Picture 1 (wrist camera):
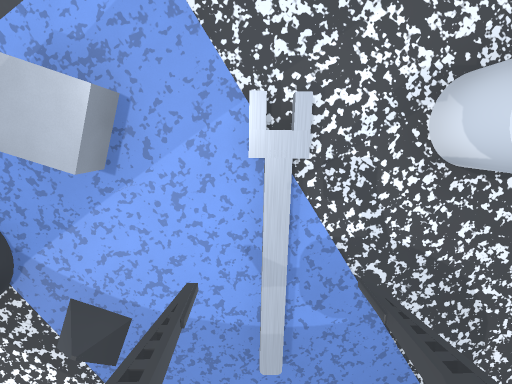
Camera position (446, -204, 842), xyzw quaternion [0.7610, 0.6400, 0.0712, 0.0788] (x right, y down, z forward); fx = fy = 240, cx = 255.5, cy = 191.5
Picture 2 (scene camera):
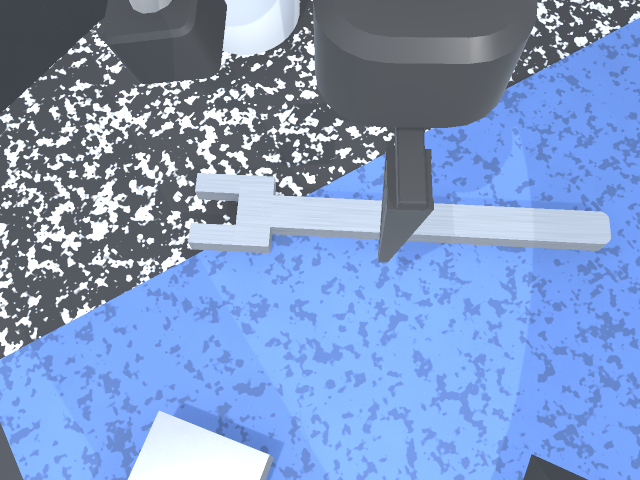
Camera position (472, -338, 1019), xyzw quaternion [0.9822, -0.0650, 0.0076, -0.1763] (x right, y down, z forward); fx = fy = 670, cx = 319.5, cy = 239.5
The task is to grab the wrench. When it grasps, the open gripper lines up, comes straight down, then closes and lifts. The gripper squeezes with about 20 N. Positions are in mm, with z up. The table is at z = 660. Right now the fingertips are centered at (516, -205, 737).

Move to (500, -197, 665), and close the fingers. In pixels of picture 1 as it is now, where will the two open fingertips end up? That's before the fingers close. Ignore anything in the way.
(224, 210) and (325, 208)

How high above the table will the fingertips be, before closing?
5 mm

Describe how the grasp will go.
It's held firmly, and lifts cleanly.

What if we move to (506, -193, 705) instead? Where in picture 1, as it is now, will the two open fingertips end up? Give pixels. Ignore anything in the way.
(225, 237) and (353, 234)
